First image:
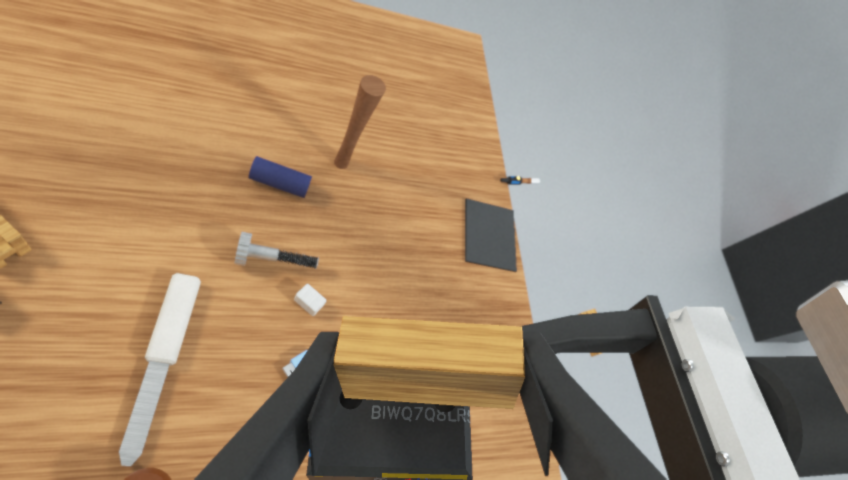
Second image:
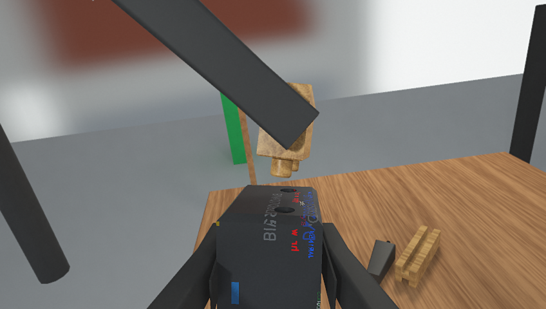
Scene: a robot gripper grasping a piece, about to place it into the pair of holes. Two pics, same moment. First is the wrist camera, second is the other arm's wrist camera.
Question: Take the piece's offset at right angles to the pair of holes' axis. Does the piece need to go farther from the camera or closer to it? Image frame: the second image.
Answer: Farther from the camera, by 9 mm.
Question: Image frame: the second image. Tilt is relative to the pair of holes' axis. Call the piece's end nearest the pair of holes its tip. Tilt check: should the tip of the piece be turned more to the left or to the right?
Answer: right
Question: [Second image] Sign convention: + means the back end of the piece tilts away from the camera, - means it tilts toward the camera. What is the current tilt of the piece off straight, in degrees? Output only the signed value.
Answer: +5
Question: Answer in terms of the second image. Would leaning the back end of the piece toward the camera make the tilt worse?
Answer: No
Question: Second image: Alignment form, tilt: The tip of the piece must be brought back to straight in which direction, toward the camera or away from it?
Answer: The tip must be brought back 5° away from the camera.
